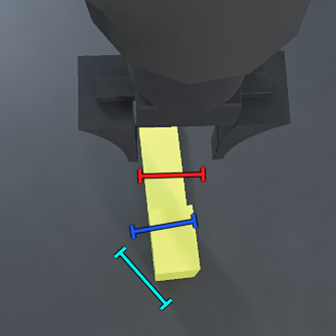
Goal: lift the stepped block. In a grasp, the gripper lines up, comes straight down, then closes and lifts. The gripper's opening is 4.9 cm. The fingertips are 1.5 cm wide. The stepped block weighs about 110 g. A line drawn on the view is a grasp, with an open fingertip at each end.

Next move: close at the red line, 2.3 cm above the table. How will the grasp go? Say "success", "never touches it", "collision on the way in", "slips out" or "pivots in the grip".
never touches it
